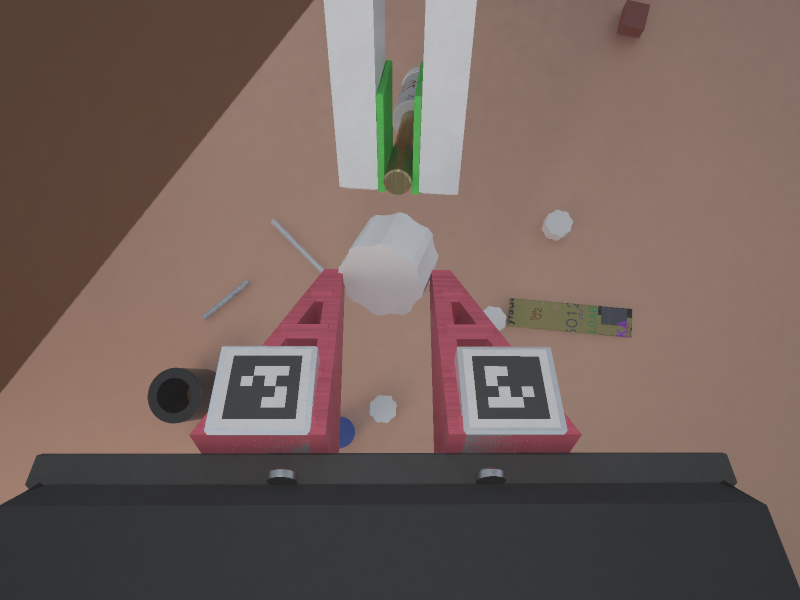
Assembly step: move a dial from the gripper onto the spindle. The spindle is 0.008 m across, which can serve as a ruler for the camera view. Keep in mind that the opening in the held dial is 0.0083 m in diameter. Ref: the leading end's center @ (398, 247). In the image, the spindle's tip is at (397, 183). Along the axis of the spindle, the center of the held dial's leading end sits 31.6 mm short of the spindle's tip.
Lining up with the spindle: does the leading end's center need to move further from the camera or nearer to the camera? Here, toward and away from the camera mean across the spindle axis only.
nearer

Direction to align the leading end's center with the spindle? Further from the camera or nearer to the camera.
nearer

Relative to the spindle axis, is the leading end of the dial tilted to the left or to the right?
right

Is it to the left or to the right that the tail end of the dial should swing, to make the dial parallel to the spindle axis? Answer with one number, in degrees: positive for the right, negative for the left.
10
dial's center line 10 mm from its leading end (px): (386, 270)
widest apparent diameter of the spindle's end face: 25 px
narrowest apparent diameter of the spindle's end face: 22 px
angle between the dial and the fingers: 22 deg
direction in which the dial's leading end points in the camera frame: [0.28, -0.59, 0.75]
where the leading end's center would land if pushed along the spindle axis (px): (410, 188)
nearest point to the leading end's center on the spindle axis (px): (382, 242)
